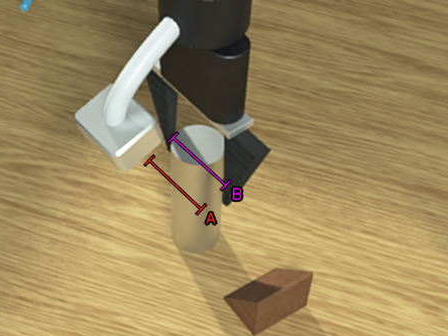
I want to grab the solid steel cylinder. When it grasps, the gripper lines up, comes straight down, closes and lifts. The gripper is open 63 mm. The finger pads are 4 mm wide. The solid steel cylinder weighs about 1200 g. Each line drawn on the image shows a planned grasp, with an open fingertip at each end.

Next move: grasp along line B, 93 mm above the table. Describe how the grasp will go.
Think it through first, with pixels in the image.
Open fingertips: [173, 137] and [225, 185]
Way in: clear.
The fingers overlap it by 18 mm from their tips.
Width at the pads: 41 mm
Once gripped, the pads press on it head-on.
Weight: about 1200 g
Center of mass: [196, 191], 2 mm horizontally from the middle of where it's gripped
The pads can hold that.
Answer: It's held firmly, and lifts cleanly.
